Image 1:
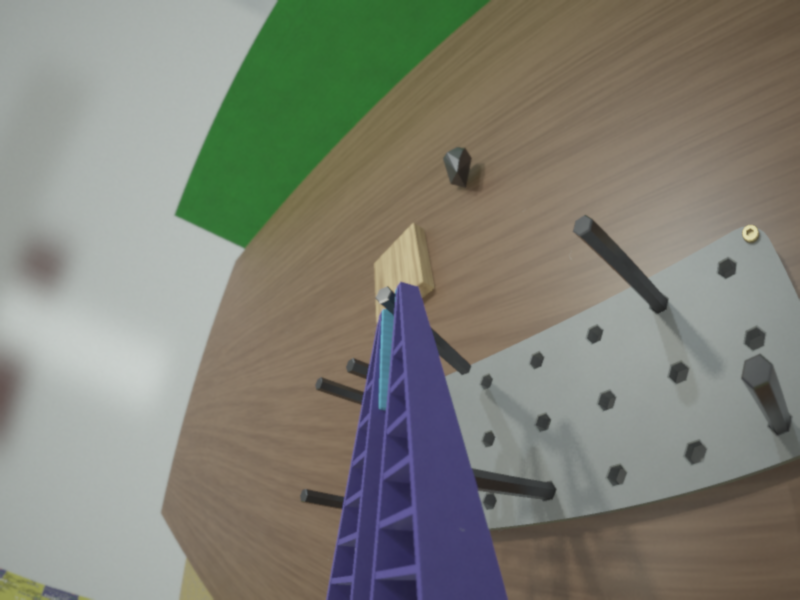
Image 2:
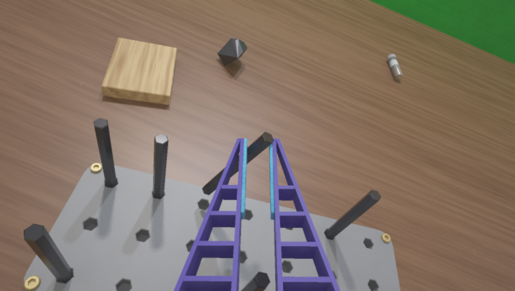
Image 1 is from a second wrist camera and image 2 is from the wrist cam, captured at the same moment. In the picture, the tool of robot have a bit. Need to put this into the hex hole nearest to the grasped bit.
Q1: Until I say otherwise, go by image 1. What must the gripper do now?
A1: Tilt the bit's rear end 10.9 degrees toward the bottom of the picture and 15.5 degrees away from the viewer, pivoting on its tip. Turn it 6.3 degrees clockwise, as seen from its rear end. Shift the bit 1.9 mm toward the bottom of the picture and 2.0 mm toward the viewer. Then slide it straight in.
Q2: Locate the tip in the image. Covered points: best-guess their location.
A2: (465, 368)
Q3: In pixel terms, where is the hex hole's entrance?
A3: (486, 381)
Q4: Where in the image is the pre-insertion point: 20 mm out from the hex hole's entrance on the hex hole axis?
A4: (456, 369)
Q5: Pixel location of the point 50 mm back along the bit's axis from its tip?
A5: (407, 316)
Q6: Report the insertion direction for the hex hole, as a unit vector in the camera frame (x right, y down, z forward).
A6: [0.79, 0.38, 0.49]
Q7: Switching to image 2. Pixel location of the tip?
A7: (206, 190)
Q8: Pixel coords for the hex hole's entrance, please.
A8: (203, 204)
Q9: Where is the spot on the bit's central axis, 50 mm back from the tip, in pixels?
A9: (250, 152)
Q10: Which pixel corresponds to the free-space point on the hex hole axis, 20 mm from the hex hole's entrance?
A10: (208, 189)
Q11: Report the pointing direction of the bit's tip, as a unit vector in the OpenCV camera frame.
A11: [-0.56, 0.49, 0.67]
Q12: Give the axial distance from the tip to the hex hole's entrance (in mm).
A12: 13.7 mm
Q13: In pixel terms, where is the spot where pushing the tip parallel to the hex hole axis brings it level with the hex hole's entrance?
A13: (203, 200)
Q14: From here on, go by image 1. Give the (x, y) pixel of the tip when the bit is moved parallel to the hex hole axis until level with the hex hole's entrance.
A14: (484, 377)
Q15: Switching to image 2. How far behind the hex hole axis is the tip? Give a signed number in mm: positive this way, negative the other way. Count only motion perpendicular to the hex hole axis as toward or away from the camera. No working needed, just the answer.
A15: +2.7
